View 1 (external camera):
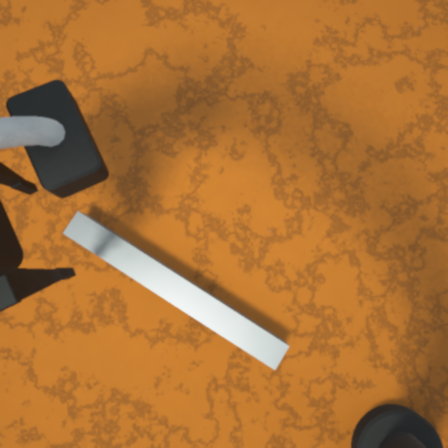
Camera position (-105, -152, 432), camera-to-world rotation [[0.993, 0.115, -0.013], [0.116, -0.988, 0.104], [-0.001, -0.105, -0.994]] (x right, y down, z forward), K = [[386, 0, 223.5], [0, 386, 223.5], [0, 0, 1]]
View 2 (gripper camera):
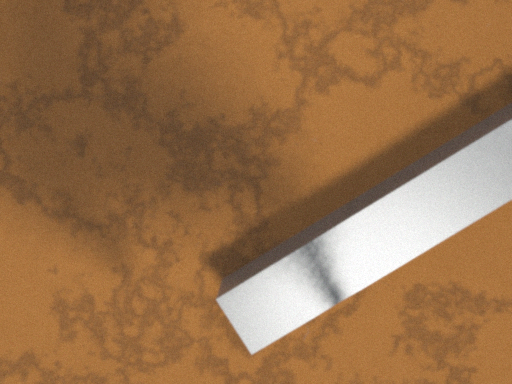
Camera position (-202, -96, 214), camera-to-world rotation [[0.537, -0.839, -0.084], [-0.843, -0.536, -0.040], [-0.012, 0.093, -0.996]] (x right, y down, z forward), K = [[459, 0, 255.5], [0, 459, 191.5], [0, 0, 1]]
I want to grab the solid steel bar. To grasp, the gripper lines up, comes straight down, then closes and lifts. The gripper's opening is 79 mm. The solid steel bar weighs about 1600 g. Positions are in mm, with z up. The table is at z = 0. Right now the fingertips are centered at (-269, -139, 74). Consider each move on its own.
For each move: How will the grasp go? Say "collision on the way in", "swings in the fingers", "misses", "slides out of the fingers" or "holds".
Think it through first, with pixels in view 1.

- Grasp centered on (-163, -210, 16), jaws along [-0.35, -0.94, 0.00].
Open fingertips: (145, 347) and (180, 279)
Their height above the table: 16 mm
Way in: a finger hits the solid steel bar at (175, 276).
Answer: collision on the way in

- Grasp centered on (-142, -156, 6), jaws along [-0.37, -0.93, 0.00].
Open fingertips: (172, 296) and (207, 233)
Their height above the table: 6 mm
Way in: a finger hits the solid steel bar at (172, 300).
Answer: collision on the way in
